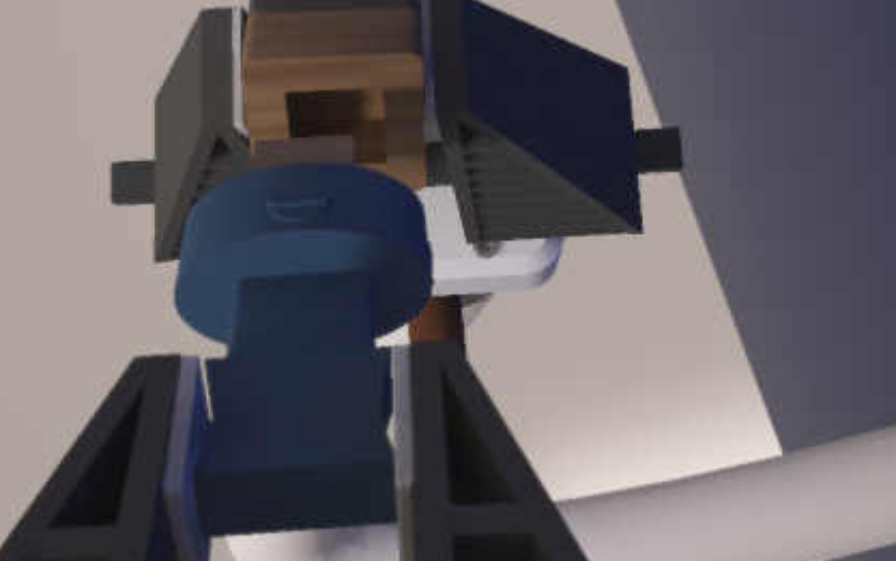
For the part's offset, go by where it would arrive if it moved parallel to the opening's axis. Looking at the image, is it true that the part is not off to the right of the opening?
Yes

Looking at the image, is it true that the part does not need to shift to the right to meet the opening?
No

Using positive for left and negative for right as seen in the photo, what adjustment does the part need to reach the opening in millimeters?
-3 mm

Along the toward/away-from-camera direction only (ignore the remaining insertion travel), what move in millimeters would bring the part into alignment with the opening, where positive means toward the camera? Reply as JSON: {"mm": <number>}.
{"mm": -2}

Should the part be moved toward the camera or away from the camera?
away from the camera

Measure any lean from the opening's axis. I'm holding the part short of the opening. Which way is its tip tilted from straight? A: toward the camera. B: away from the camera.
B

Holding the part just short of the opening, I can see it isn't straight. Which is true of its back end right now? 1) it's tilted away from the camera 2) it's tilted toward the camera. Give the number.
2

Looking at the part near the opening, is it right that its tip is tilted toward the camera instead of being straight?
No
